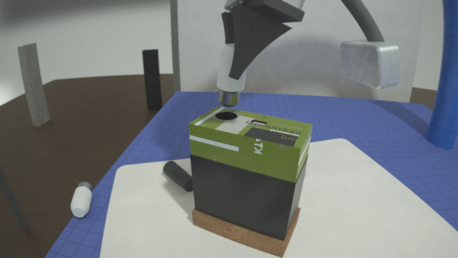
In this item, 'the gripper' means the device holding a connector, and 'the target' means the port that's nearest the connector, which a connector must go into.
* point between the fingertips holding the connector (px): (229, 74)
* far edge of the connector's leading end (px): (228, 100)
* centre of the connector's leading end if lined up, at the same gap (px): (226, 104)
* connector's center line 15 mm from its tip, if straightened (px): (228, 84)
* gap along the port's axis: 9.5 mm
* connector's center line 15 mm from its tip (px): (230, 85)
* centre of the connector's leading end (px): (228, 103)
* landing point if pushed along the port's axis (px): (228, 115)
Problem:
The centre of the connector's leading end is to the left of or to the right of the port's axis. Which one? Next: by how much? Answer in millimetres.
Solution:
1.7 mm right
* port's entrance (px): (226, 115)
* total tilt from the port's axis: 7.6 deg
